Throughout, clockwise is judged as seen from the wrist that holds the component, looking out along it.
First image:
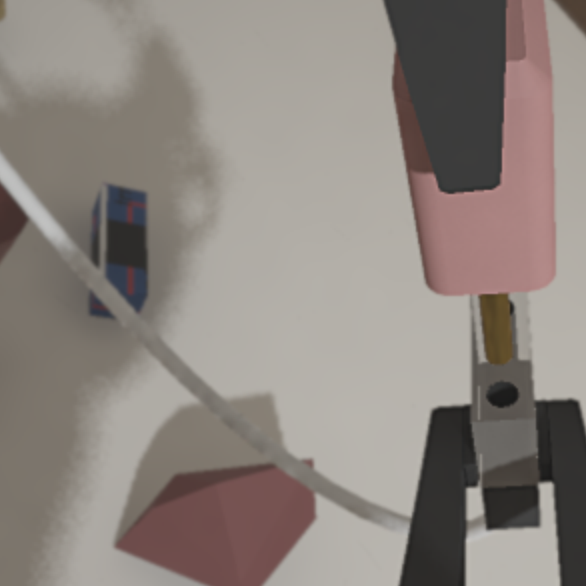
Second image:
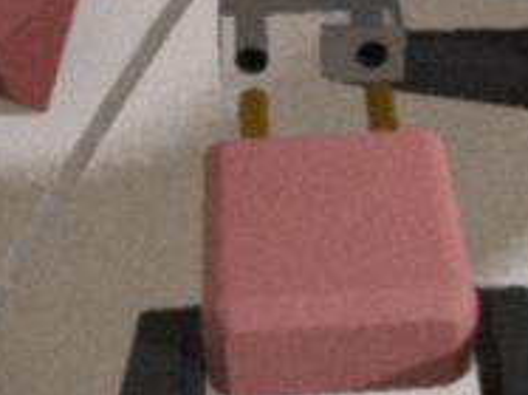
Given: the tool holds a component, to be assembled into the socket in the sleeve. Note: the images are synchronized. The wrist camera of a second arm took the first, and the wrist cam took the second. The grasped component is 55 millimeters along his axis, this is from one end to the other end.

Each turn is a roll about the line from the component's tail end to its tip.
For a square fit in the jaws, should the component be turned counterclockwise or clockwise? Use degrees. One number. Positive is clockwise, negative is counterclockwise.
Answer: -2.8
